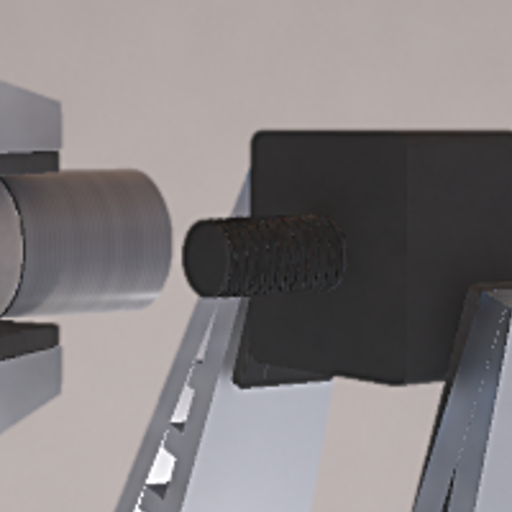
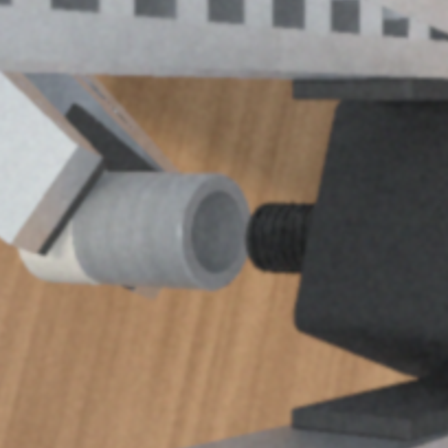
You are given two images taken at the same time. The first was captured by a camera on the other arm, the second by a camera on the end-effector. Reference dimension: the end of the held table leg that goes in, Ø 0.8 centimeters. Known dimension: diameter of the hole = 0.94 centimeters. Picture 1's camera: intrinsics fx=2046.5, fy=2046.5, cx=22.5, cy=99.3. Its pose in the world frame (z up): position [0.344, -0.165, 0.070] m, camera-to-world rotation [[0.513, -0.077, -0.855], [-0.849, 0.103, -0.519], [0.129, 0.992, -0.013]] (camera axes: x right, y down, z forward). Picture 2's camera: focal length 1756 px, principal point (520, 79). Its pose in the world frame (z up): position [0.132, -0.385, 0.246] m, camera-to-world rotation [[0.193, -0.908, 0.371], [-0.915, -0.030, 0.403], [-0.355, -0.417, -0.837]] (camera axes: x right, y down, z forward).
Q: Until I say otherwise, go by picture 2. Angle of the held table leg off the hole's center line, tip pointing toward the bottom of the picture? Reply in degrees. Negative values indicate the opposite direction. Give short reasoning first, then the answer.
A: Tip at (265, 237)
20 mm back along its center line: (417, 243)
If it were straight, that would be at (417, 242)
The difference has a component of 1.0 px toward the bottom of the picture
At about 9.57 px/mm, that's 1.0 / 9.57 = 0.1 mm
Its back end leans asin(0.1 / 20) = 0° that way
Answer: 0
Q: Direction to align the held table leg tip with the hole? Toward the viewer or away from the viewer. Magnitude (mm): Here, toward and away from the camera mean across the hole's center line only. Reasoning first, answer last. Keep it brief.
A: Picture 2: tip at (265, 237), hole at (217, 232)
Picture 1: tip at (203, 258), hole at (134, 239)
Let g be the gap along the axis, d the offset away from picture 2's camera, and s the offset downward in picture 2
s ≈ 0.4 mm
In picture 2 it looks 5.2 mm out along the axis: 0.78 g + 0.63 d = 5.2
In picture 1 it looks 2.2 mm across the axis (down is positive): -0.94 d - 0.33 s = 2.2
Solving: g = 8.7 mm, d = -2.5 mm
Answer: 2.5 mm away
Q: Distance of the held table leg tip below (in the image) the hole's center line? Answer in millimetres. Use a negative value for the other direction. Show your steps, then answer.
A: Tip at (265, 237), hole at (217, 232)
Gap along the axis ≈ 8.7 mm
Pushed straight in, it lands at (204, 234)
Its miss has a component of 3.2 px toward the bottom of the picture
Scale that way ≈ 8.85 px/mm
Offset = 3.2 / 8.85 = 0.4 mm
Answer: 0.4
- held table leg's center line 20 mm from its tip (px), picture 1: (362, 250)
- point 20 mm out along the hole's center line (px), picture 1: (301, 232)
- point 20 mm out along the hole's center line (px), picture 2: (362, 237)
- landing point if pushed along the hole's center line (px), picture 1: (129, 262)
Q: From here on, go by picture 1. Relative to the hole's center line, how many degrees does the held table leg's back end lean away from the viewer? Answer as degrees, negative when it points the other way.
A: 0
